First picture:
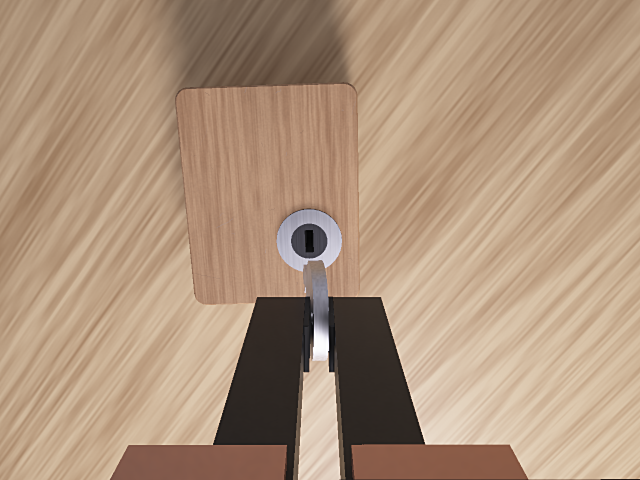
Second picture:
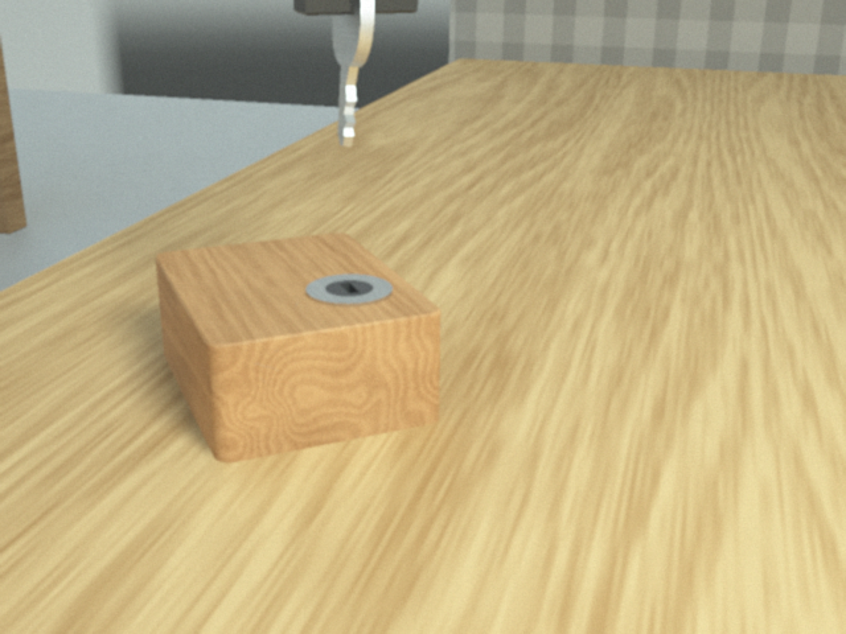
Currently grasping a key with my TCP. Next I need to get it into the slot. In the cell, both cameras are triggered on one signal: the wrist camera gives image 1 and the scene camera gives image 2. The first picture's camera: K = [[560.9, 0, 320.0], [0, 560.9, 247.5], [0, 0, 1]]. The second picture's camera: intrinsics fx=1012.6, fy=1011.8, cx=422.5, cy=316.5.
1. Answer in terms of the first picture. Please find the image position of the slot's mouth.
x=309, y=241
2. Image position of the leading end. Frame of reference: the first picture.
x=307, y=274
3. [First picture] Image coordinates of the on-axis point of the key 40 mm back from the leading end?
x=318, y=317
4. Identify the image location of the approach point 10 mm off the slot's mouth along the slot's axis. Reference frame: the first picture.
x=308, y=248
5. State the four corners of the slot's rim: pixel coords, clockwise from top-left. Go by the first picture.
x=304, y=230, x=313, y=229, x=313, y=252, x=305, y=252
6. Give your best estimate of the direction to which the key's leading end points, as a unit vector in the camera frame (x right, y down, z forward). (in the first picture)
[-0.10, -0.22, 0.97]
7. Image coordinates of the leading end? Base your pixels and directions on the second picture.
x=345, y=145
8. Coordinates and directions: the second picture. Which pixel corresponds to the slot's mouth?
x=349, y=288
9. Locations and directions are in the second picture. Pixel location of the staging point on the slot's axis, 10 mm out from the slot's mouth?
x=348, y=255
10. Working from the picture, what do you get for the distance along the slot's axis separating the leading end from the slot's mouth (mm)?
42.2 mm
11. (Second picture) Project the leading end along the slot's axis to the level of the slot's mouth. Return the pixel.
x=348, y=287
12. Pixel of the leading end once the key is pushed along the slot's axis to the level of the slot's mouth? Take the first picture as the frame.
x=309, y=239
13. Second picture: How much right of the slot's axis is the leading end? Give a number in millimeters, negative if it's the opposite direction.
-0.2
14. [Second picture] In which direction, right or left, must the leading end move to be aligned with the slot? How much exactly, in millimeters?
Right, 0.2 mm
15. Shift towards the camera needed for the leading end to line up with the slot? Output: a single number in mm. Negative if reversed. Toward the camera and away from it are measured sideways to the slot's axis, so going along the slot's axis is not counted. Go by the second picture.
+0.7
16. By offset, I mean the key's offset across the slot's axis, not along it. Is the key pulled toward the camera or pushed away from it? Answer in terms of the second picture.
pushed
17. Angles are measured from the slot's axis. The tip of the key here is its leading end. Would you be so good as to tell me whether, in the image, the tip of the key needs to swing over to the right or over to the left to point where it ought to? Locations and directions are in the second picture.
It needs to swing 4° over to the right.
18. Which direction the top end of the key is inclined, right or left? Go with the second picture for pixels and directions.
It is inclined to the right.
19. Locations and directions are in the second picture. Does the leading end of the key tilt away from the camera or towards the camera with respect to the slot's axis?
Towards
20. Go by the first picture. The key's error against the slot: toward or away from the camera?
Toward
